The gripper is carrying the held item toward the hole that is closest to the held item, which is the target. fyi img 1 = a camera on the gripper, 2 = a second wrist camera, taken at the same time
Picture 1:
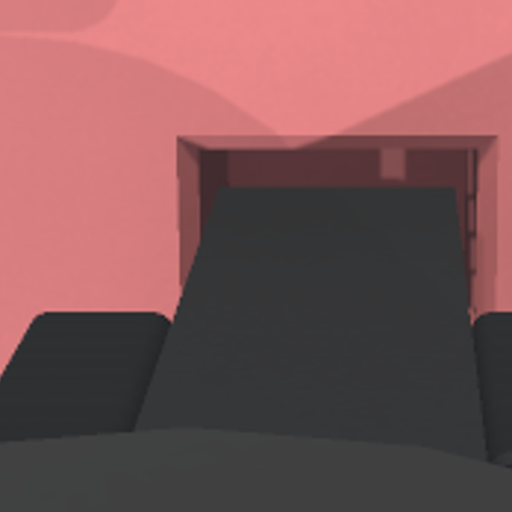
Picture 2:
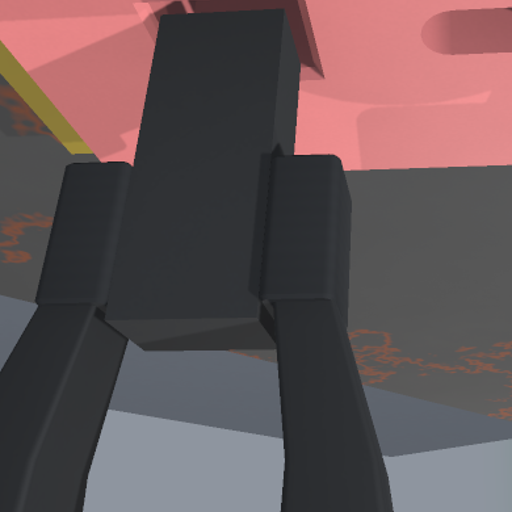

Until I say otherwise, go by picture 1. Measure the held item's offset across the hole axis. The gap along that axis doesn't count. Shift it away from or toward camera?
Toward
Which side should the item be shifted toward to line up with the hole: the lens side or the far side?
the lens side
